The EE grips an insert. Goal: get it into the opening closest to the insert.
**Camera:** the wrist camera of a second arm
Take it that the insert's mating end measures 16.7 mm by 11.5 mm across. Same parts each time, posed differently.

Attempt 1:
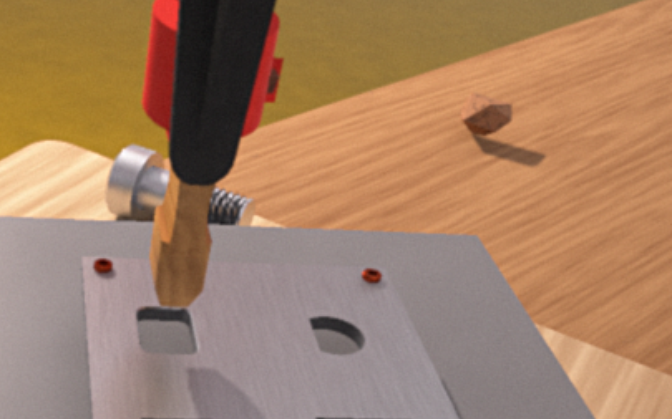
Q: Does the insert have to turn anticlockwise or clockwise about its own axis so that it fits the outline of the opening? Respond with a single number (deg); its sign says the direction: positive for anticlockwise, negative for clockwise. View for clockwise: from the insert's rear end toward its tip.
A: 0
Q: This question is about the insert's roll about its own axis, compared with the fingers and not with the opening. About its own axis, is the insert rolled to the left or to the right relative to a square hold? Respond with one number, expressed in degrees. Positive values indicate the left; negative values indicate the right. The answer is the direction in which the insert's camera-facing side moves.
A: 0
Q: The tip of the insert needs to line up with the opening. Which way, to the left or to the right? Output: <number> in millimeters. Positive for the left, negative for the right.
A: 0.0
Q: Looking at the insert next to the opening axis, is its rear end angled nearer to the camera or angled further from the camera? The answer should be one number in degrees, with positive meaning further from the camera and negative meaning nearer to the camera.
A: 0

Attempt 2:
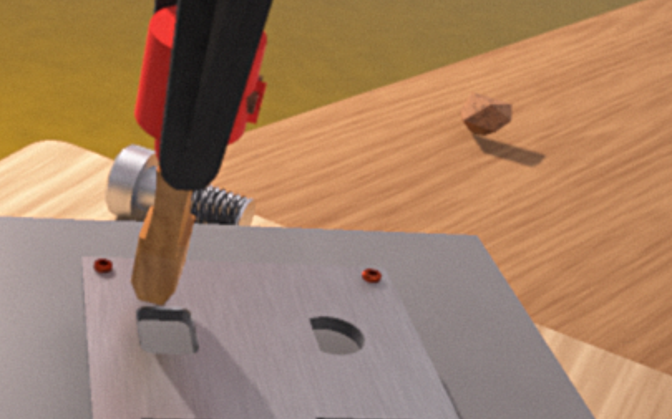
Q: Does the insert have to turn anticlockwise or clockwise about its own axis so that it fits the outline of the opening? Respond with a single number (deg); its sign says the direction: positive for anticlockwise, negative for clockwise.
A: 16
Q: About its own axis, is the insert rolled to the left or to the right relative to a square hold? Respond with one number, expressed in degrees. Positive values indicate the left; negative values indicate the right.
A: 16
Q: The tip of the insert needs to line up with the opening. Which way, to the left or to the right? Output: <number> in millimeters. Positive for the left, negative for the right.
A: -4.6
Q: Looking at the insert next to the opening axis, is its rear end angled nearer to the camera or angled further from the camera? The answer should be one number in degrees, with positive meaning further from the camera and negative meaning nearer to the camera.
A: 0

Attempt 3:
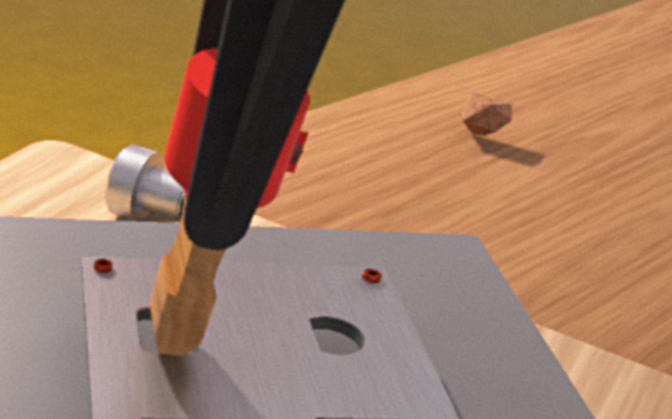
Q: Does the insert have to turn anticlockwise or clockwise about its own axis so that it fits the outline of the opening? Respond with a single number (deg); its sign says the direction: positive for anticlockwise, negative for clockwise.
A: 0
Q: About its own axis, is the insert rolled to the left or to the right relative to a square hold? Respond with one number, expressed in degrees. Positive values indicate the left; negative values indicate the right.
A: -4
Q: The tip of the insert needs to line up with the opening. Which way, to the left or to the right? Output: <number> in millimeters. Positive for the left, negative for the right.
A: 1.1
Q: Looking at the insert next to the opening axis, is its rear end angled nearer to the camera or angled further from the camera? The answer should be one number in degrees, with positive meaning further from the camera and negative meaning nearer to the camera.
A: -1

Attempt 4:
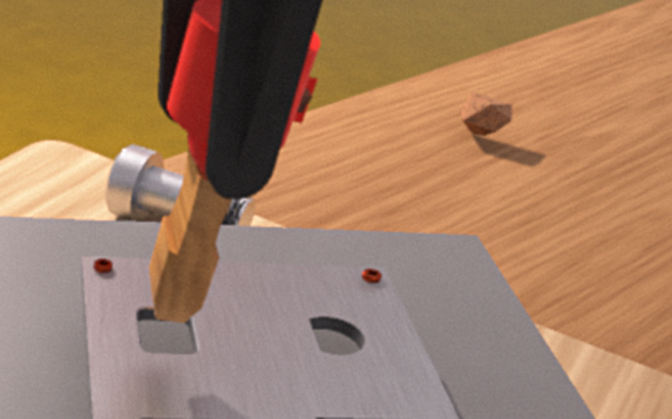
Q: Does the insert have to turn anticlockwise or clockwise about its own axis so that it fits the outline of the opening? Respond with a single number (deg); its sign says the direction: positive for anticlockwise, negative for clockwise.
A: 1
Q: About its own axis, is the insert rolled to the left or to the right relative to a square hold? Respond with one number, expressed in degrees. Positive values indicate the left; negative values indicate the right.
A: 11
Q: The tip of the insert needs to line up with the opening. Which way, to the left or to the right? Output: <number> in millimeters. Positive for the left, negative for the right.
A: -0.4
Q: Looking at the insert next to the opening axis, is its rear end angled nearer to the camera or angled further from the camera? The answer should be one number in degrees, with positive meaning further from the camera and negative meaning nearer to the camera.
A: 3

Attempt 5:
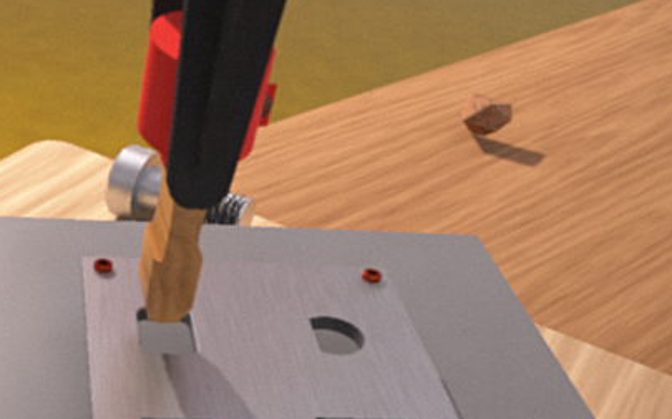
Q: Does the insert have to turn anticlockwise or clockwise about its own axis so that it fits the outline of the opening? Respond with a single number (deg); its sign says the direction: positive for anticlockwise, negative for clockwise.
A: -3
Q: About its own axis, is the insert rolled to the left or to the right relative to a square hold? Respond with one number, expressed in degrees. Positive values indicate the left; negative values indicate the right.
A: 0
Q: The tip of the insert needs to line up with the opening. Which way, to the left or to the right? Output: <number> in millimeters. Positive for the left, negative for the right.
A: -2.2
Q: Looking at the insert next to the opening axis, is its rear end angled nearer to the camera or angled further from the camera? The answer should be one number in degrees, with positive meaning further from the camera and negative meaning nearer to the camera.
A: -1

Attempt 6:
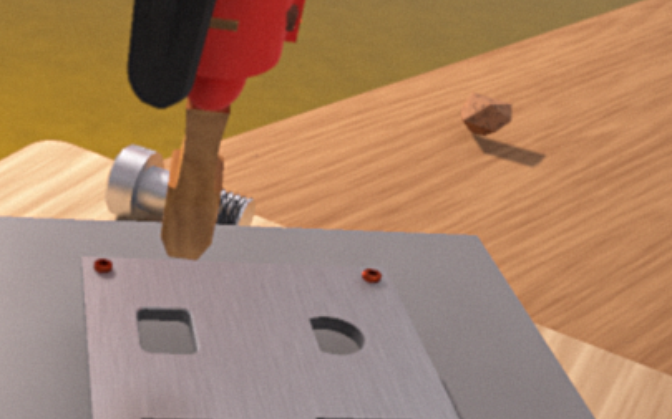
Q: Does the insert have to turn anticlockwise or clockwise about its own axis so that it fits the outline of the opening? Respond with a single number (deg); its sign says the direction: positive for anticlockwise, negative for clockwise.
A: 10
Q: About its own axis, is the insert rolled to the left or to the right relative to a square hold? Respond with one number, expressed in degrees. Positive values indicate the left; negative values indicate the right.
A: -29
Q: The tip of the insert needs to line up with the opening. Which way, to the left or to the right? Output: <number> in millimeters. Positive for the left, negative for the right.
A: 1.0
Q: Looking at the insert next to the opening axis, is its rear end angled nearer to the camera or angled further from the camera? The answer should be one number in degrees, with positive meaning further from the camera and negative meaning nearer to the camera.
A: -3

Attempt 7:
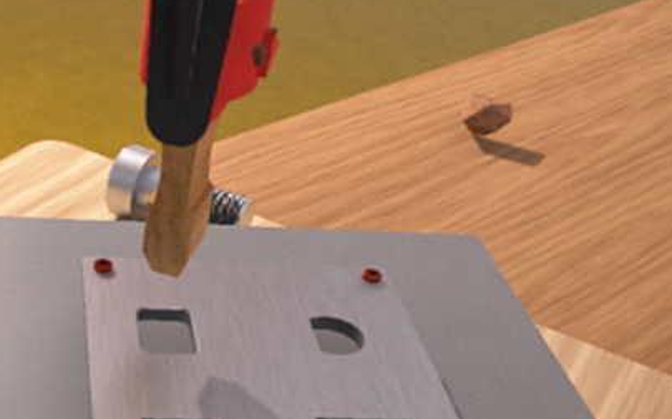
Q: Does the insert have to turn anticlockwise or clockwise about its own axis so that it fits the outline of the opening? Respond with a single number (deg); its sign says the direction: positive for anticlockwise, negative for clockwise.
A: 25
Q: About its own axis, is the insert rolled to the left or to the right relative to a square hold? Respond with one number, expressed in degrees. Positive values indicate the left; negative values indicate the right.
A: 10
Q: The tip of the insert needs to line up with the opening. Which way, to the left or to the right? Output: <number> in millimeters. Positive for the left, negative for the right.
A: -1.4
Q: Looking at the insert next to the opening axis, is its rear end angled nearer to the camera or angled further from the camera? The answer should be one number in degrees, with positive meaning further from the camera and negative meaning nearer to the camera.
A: 0
